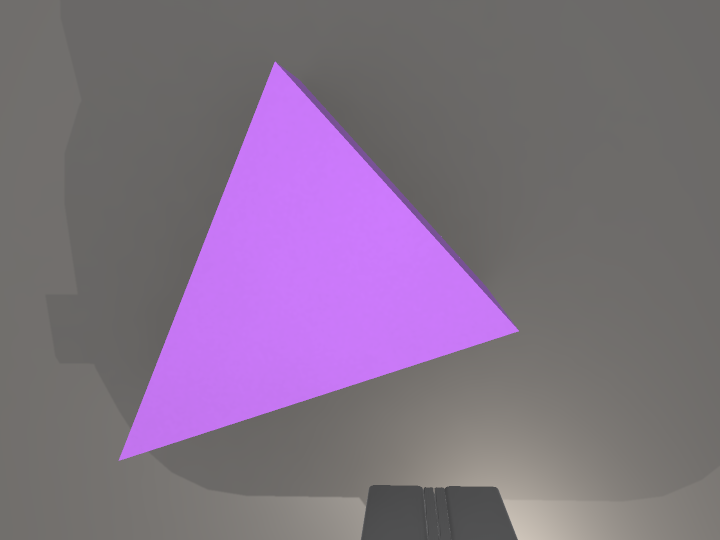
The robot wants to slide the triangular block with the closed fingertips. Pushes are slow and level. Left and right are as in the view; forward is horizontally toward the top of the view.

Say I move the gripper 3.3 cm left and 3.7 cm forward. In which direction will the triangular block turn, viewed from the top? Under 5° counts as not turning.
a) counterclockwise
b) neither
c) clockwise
c
